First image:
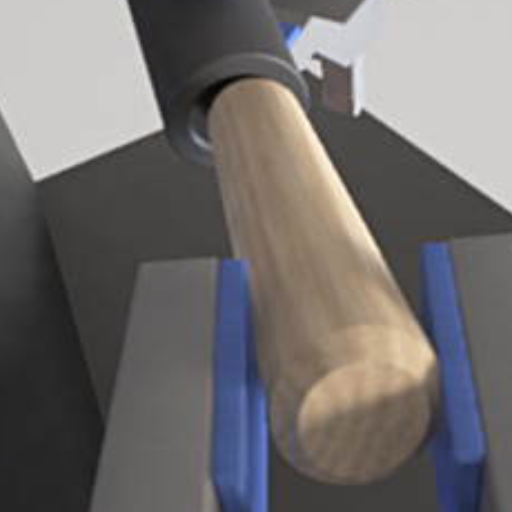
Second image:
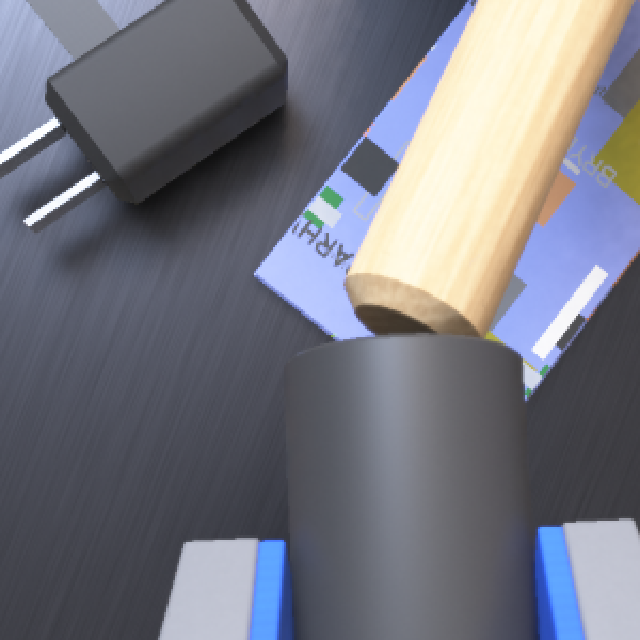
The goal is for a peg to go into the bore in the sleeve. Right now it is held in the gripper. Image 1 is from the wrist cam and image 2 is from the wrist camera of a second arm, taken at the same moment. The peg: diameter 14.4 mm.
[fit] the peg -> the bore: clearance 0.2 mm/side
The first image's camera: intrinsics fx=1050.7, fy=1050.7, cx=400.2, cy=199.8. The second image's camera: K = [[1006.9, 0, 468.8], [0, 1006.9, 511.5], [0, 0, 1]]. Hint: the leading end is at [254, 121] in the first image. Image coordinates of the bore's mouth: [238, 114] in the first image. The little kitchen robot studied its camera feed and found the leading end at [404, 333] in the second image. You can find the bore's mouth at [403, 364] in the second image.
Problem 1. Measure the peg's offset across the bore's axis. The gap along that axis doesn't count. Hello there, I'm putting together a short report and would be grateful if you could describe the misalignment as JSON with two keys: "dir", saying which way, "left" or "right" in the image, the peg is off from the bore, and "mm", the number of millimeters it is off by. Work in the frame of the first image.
{"dir": "right", "mm": 2.0}
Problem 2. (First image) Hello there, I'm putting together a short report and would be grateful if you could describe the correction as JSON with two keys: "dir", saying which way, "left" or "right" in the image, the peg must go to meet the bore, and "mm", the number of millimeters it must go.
{"dir": "left", "mm": 2.0}
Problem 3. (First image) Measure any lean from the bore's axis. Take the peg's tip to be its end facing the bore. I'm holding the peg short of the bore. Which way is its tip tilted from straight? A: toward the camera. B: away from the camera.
B
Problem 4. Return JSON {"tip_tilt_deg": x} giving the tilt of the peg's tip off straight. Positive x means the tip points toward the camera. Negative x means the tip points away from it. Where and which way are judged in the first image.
{"tip_tilt_deg": -27}
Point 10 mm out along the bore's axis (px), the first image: [253, 157]
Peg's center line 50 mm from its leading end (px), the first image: [298, 239]
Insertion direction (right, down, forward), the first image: [-0.33, -0.69, 0.64]
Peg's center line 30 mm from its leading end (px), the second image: [524, 73]
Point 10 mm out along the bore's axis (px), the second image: [398, 263]
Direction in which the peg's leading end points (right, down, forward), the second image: [-0.39, 0.90, -0.18]
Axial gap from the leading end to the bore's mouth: 2.5 mm
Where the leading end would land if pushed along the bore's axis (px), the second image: [405, 359]
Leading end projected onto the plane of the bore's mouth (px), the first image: [250, 110]
